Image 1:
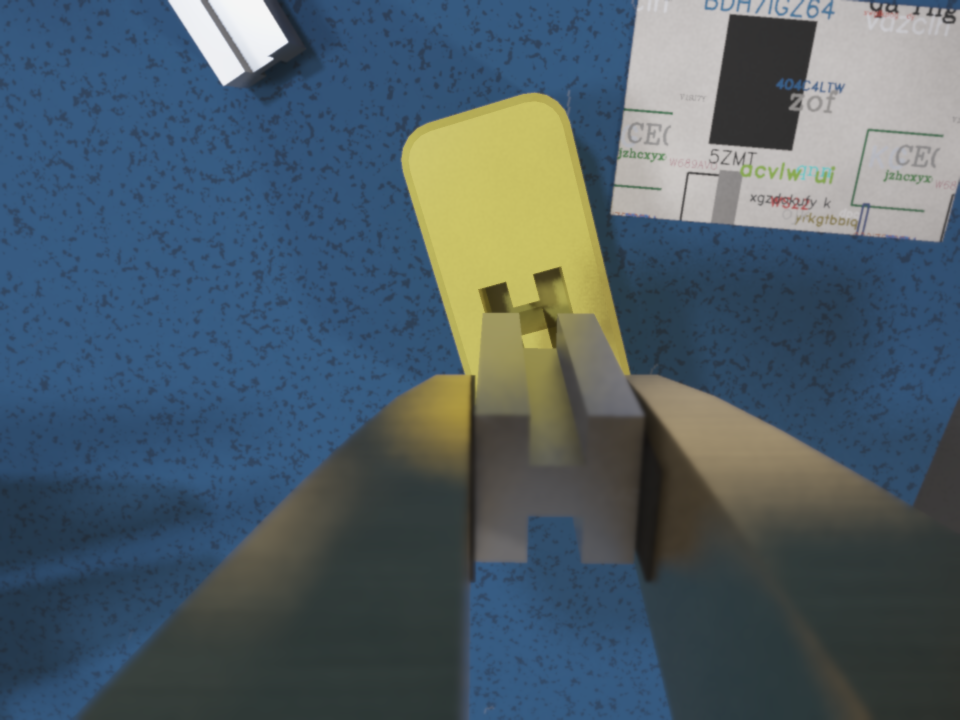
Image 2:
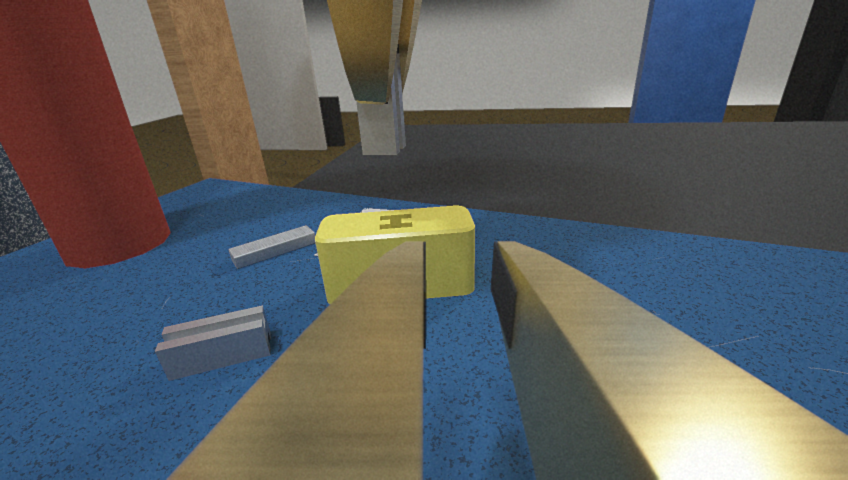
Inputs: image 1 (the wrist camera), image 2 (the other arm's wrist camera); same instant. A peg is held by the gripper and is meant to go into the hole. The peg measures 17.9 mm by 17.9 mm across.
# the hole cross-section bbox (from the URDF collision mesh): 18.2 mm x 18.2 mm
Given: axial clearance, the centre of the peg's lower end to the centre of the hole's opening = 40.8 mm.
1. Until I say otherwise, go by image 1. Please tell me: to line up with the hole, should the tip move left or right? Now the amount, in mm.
right, 1 mm
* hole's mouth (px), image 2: [395, 221]

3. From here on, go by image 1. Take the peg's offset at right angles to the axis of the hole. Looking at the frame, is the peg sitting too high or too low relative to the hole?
Too high

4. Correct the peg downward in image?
Yes
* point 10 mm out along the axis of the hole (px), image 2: [394, 204]
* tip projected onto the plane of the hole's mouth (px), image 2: [392, 221]

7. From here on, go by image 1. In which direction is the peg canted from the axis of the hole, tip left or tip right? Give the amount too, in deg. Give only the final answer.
0.0°
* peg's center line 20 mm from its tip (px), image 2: [381, 110]

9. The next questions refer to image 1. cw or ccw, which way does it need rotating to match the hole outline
ccw

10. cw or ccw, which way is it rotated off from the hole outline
cw
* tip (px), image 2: [384, 150]
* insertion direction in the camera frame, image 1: [0.02, -0.31, 0.95]
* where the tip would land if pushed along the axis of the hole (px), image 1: [527, 309]
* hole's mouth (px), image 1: [530, 318]
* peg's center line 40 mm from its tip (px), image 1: [553, 471]
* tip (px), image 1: [536, 366]
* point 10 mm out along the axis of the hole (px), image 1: [532, 330]

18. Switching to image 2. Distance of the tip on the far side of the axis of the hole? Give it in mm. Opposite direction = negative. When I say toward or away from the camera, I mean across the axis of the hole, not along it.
0

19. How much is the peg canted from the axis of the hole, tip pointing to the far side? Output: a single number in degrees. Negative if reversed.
+0.1
